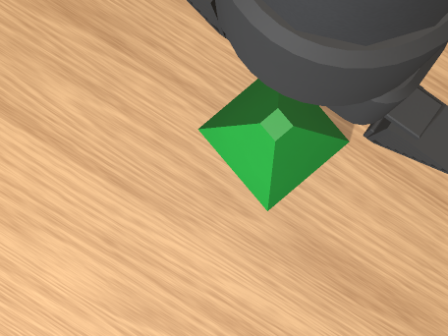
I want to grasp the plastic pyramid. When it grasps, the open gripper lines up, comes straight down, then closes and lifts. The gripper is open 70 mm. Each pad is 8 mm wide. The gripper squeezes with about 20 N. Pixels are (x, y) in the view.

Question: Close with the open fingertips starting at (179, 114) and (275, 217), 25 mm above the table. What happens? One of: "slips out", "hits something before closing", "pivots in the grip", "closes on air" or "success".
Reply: closes on air
